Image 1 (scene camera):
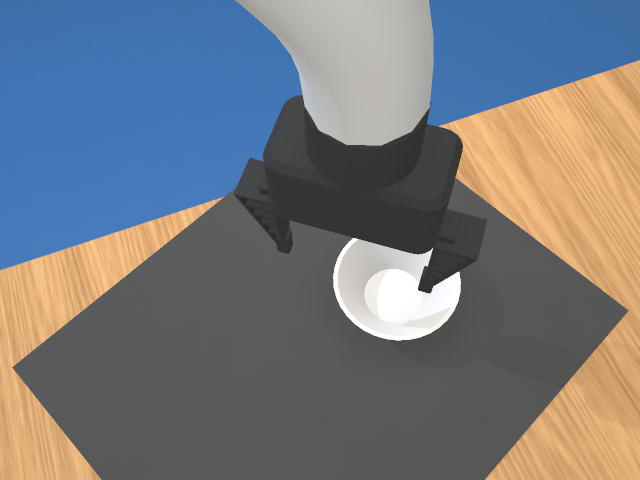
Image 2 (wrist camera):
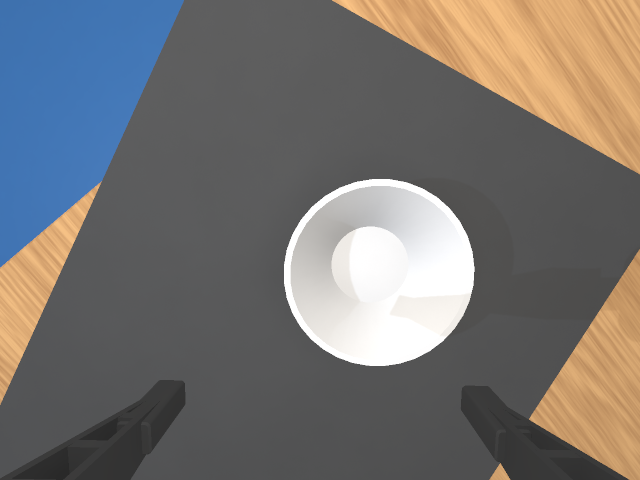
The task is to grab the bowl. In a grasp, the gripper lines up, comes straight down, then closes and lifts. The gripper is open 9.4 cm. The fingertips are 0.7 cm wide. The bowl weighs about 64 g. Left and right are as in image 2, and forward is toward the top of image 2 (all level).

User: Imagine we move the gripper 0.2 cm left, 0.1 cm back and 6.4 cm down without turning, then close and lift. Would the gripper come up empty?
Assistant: Yes.
